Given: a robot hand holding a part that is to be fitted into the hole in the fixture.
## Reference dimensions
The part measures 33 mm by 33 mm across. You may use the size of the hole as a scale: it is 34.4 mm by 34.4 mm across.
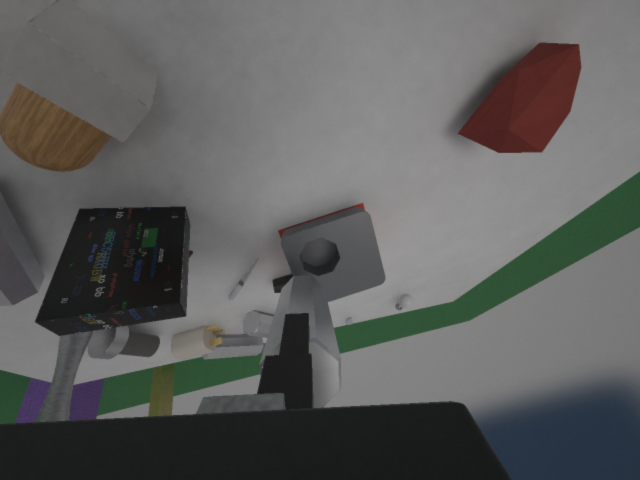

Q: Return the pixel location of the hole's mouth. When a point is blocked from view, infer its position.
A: (320, 257)
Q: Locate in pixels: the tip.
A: (303, 295)
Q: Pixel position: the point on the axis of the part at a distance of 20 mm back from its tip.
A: (303, 305)
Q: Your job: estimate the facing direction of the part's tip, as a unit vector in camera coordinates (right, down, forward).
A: [-0.06, -0.13, 0.99]
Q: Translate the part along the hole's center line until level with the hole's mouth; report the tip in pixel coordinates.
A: (302, 277)
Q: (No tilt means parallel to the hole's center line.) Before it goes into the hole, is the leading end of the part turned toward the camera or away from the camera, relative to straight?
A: away
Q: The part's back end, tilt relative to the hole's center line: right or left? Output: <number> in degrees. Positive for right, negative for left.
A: -1
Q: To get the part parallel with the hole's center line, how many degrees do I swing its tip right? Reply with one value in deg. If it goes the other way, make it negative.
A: -1
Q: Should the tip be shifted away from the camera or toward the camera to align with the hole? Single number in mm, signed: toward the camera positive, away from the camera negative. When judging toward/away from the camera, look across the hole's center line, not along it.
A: 17
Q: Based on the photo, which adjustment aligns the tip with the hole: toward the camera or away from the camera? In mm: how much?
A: 17 mm toward
